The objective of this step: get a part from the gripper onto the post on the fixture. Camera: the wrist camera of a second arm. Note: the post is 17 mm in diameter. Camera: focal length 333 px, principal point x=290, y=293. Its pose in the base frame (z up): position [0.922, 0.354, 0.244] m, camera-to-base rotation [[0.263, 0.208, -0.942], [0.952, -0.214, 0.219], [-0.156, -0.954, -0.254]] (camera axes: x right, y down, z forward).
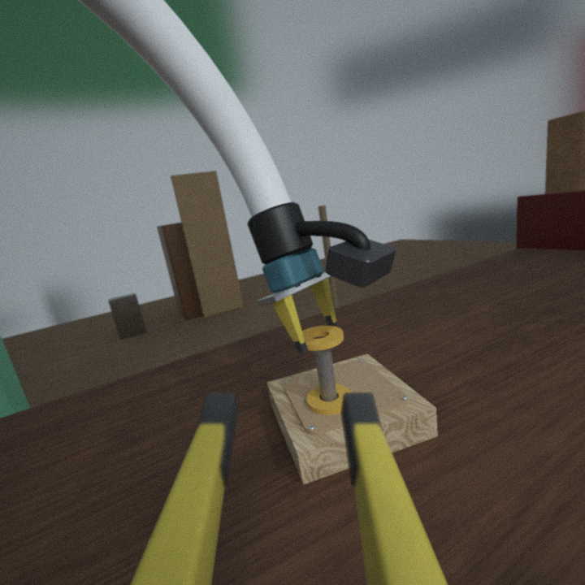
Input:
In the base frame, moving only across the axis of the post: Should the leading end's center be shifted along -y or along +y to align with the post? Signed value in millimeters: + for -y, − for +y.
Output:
-1
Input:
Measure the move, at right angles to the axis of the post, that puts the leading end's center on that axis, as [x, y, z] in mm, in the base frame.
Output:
[1.1, 0.9, 0.0]
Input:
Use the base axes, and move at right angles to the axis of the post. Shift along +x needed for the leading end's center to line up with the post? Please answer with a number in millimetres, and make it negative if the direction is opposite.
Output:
1
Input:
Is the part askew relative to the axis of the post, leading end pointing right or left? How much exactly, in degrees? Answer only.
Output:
0°
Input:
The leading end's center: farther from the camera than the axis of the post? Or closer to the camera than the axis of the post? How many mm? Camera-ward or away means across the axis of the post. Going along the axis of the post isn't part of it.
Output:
Hard to tell from this view: somewhere between 4 mm closer and 6 mm farther. I'd look again from closer, or from another side.
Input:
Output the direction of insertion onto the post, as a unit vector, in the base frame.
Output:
[0.00, 0.00, -1.00]
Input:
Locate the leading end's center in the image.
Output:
x=319, y=340
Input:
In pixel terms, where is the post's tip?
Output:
x=322, y=349
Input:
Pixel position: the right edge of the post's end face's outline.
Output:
x=330, y=348
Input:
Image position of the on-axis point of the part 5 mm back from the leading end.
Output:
x=319, y=335
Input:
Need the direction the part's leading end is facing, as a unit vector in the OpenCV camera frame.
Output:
[0.16, 0.96, 0.25]
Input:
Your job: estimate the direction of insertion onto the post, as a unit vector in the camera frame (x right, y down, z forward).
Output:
[0.16, 0.95, 0.25]
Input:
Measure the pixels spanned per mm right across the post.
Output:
1.0
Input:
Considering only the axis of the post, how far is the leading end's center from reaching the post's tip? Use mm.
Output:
10 mm
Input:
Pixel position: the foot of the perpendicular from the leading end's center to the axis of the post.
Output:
x=321, y=340
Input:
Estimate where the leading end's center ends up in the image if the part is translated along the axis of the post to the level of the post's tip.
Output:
x=321, y=349
